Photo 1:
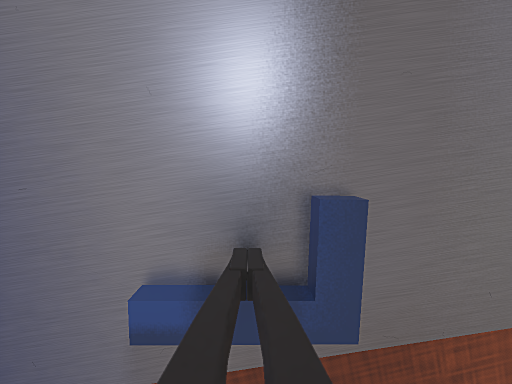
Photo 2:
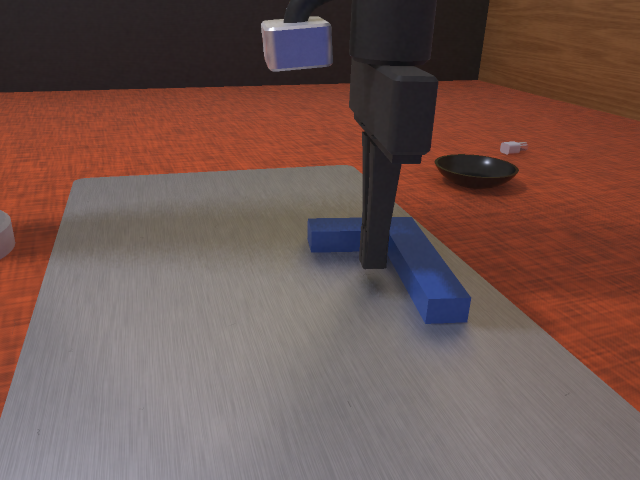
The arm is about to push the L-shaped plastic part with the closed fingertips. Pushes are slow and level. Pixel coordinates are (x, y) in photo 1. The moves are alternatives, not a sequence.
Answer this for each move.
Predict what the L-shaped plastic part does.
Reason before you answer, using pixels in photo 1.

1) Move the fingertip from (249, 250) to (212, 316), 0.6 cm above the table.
Center of mass: (273, 293)
Looking along the push, its line passes 2.5 cm right of the center of mass.
Pushing on the right turns it counterclockwise.
Answer: It slides, and turns counterclockwise by about 15° (seen from above).

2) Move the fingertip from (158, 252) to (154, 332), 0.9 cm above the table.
Center of mass: (273, 293)
Looking along the push, its line passes 6.9 cm right of the center of mass.
Pushing on the right turns it counterclockwise.
Answer: It slides, and turns counterclockwise by about 20° (seen from above).

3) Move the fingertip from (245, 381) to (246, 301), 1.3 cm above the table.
Center of mass: (273, 293)
Looking along the push, its line passes 1.6 cm left of the center of mass.
Pushing on the left turns it clockwise.
Answer: It slides, and turns clockwise by about 10° (seen from above).

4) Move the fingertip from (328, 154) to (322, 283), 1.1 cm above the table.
Center of mass: (273, 293)
Looking along the push, its line passes 2.9 cm left of the center of mass.
Pushing on the left turns it clockwise.
Answer: It slides, and turns clockwise by about 20° (seen from above).

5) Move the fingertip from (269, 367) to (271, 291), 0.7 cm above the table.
Center of mass: (273, 293)
Looking along the push, its line passes 0.1 cm left of the center of mass.
That leaves almost no lever to turn it.
Answer: It slides along with almost no turn.
